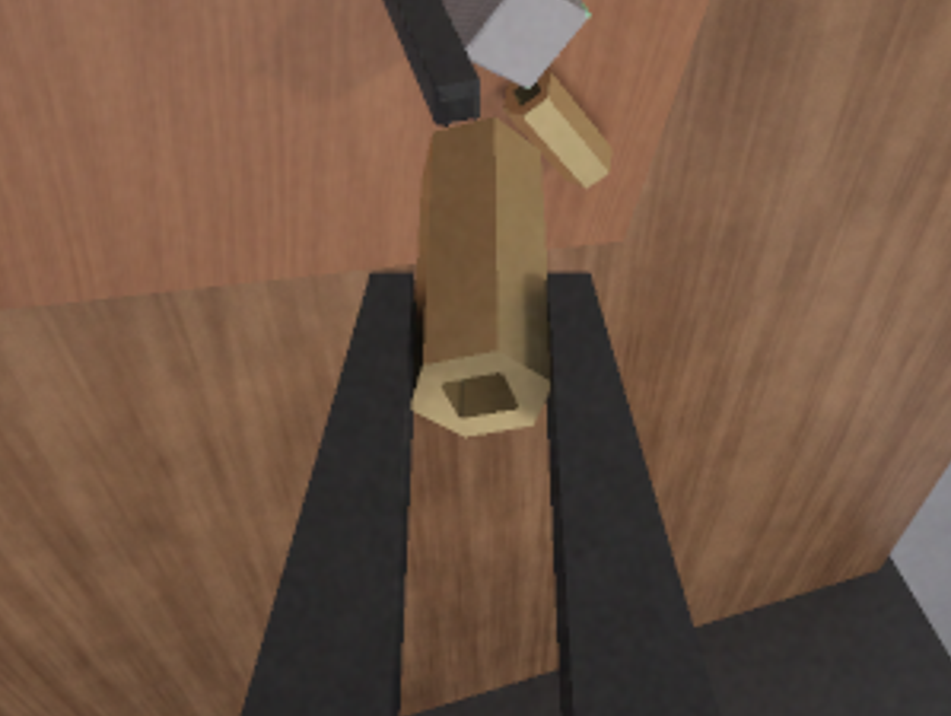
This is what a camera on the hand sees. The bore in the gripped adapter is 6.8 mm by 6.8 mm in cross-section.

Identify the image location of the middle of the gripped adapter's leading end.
[480, 163]

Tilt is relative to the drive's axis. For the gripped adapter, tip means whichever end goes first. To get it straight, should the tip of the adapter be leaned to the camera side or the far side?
Lean it 6.2° to the camera side.

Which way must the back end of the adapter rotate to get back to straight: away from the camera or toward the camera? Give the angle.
Away from the camera, 6.2°

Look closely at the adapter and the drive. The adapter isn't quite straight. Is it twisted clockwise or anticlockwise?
anticlockwise

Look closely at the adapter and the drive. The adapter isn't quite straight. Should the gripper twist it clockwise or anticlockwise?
clockwise

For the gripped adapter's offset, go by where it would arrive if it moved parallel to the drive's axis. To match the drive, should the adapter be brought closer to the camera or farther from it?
Closer

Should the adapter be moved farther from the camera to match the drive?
No

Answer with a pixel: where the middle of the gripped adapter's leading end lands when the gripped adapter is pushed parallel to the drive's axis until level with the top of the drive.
[461, 121]

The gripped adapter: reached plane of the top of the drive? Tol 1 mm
No

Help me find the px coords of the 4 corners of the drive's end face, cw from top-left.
[440, 97], [479, 89], [479, 121], [442, 128]

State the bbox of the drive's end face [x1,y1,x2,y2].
[440, 89, 479, 128]

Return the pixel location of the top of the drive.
[460, 109]

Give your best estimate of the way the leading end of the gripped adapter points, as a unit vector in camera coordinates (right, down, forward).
[0.00, -0.78, 0.63]

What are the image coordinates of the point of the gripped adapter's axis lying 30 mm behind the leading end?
[480, 349]

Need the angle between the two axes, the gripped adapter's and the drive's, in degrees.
17.0°
